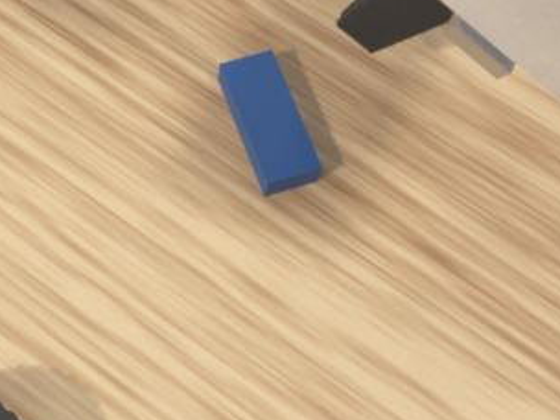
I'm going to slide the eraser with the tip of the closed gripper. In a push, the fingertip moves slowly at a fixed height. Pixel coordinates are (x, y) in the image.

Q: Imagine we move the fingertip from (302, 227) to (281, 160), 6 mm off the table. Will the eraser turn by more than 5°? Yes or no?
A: No
